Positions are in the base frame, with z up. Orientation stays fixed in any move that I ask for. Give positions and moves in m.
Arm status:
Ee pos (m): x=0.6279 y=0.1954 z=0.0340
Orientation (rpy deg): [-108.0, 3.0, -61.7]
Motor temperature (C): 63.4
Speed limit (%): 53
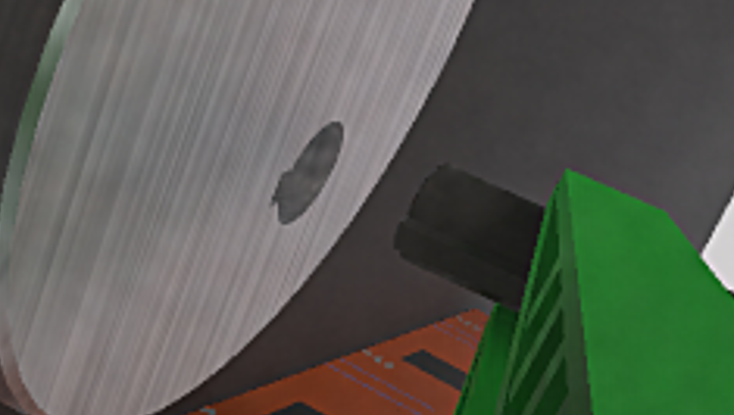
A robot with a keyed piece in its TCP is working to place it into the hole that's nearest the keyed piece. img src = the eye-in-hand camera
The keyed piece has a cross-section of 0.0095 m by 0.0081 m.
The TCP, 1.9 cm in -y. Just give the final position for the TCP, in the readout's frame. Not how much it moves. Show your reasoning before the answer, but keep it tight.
Now at x=0.6279 y=0.1954 z=0.0340
Move by x=0.0000 y=-0.0190 z=0.0000
x: 0.6279 + 0.0000 = 0.6279
y: 0.1954 - 0.0190 = 0.1764
z: 0.0340 + 0.0000 = 0.0340
=> x=0.6279 y=0.1764 z=0.0340
